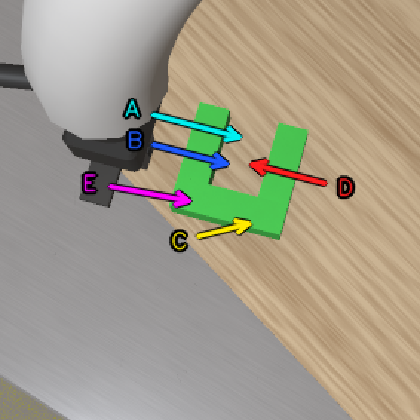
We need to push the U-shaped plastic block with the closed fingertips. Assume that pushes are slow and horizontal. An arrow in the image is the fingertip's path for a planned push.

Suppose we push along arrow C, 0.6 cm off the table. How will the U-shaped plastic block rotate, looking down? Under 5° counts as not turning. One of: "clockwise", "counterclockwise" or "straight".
counterclockwise
